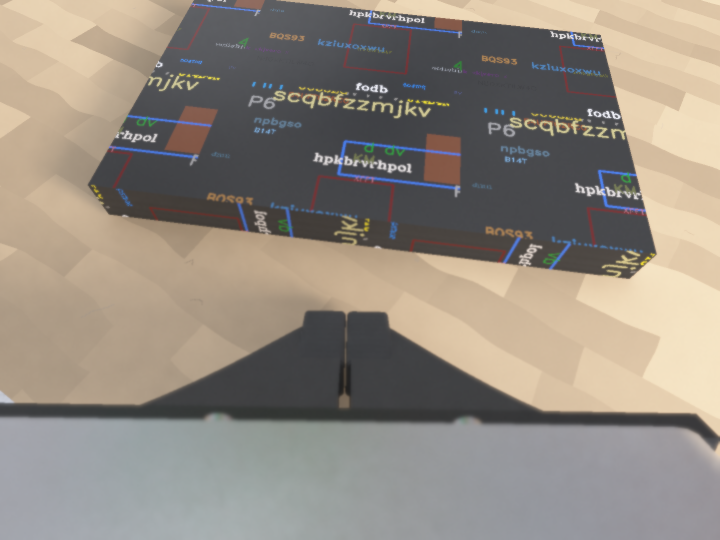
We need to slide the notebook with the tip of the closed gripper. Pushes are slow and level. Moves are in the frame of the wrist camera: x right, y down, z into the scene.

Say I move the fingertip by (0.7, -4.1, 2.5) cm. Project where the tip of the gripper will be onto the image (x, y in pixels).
(371, 180)

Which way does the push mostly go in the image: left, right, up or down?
up

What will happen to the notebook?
It slides along with almost no turn.

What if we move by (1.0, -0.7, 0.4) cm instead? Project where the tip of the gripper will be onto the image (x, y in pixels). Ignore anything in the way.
(387, 295)

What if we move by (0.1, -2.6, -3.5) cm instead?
(347, 195)
